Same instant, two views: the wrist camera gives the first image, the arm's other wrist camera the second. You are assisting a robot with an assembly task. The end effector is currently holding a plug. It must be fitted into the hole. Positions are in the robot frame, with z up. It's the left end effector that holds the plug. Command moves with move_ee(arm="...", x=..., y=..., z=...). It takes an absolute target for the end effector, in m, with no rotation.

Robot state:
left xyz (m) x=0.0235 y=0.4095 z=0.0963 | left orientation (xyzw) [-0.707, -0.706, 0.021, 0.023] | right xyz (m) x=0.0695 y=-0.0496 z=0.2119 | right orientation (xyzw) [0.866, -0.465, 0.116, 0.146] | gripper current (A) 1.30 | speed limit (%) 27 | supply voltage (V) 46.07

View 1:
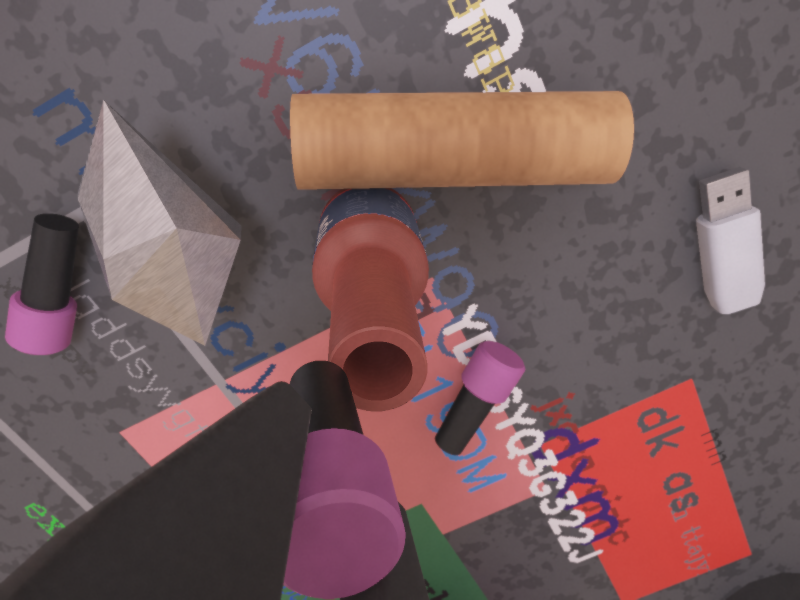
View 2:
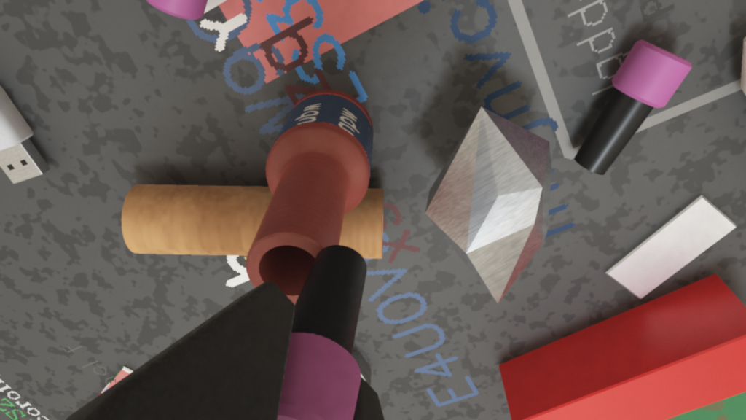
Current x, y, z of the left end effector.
x=0.0235 y=0.4095 z=0.0963
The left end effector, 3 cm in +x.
move_ee(arm="left", x=0.0535, y=0.4095, z=0.0963)
